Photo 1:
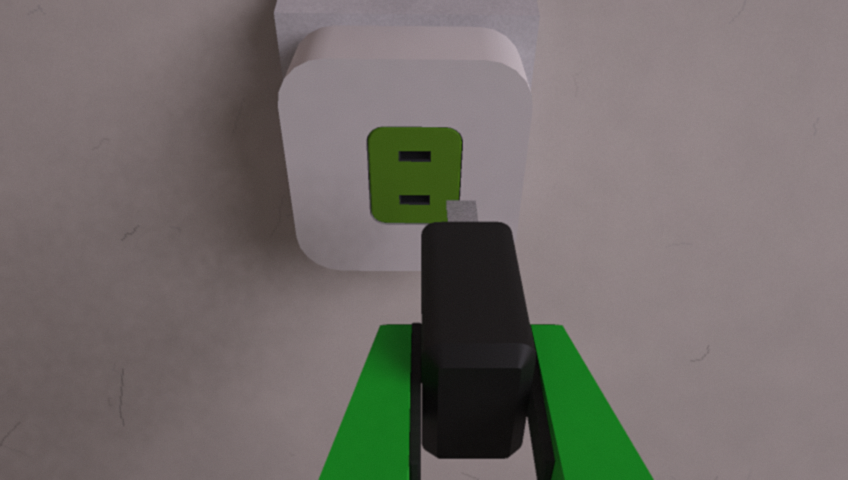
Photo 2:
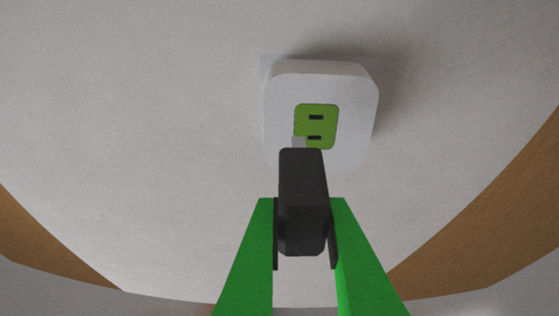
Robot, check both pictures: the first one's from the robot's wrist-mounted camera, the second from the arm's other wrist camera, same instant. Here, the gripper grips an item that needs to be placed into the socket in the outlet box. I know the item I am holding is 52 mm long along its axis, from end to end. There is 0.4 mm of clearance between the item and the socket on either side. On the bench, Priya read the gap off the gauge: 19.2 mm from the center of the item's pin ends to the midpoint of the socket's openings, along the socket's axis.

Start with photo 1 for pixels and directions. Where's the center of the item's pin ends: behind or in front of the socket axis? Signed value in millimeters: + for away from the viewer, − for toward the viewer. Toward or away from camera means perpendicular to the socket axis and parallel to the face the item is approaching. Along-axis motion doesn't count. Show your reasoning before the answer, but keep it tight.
Photo 1: tip at [459, 225], socket at [414, 178]
Photo 2: tip at [297, 148], socket at [315, 127]
Let g be the gap along the axis, d the offset away from photo 1's camera, and s the offset to the right in photo 1
s ≈ 10.4 mm
In photo 1 it looks 10.3 mm out along the axis: 0.54 g + 0.84 d - 0.05 s = 10.3
In photo 2 it looks 8.2 mm out along the axis: 0.54 g - 0.83 d - 0.16 s = 8.2
Solving: g = 19.1 mm, d = 0.6 mm
Answer: 0.6
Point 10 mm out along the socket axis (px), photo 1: [414, 201]
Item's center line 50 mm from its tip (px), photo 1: [475, 408]
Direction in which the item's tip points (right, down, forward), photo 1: [-0.01, -0.61, 0.79]
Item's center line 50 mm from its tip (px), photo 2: [303, 234]
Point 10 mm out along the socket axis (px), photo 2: [317, 138]
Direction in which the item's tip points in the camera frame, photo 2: [0.01, -0.62, 0.78]
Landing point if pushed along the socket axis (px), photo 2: [295, 127]
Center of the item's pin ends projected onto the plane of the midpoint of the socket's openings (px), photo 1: [456, 179]
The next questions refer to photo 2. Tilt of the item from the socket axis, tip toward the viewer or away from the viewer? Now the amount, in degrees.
0°
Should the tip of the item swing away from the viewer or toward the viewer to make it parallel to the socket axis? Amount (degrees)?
0°
